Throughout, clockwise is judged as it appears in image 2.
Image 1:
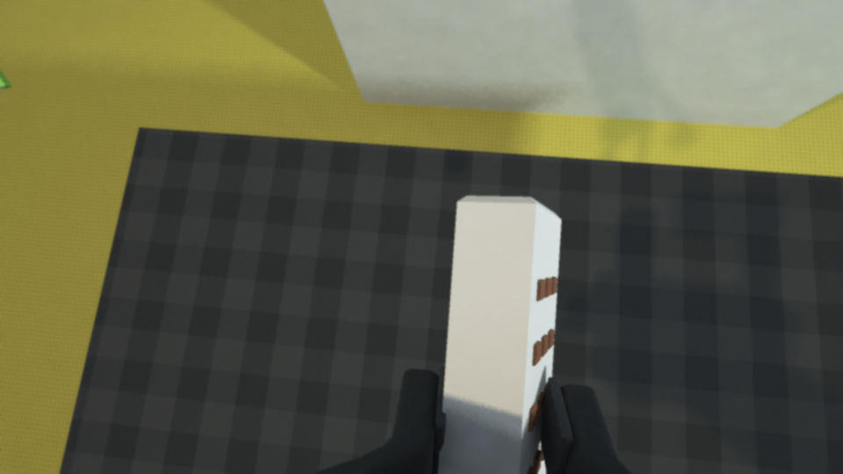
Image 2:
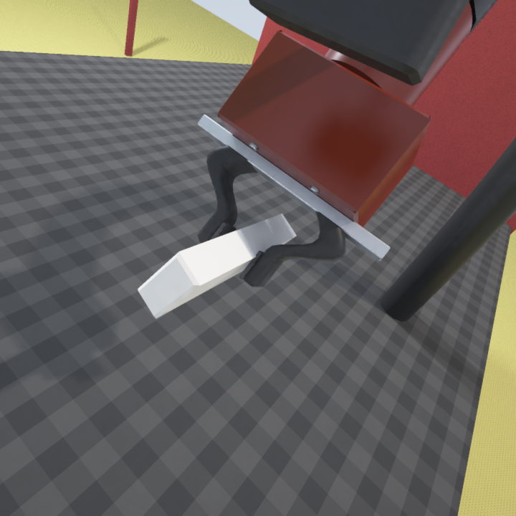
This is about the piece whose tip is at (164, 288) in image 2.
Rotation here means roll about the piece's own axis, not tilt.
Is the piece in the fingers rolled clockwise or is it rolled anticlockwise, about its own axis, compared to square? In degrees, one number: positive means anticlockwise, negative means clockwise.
-21
